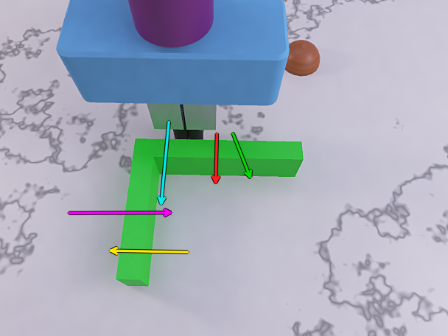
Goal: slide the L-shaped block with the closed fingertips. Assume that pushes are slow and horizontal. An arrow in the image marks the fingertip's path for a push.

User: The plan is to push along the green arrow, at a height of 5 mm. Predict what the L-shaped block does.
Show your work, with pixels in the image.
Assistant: The push goes from (232, 133) to (250, 177).
In the image, it goes mostly down.
The center of mass is at (187, 182). Projected to the push's height, it's at (188, 187).
The push's line passes right of the center of mass.
Pushing down, right of the center of mass, turns it clockwise.
Answer: It slides, and turns clockwise by about 20° (seen from above).
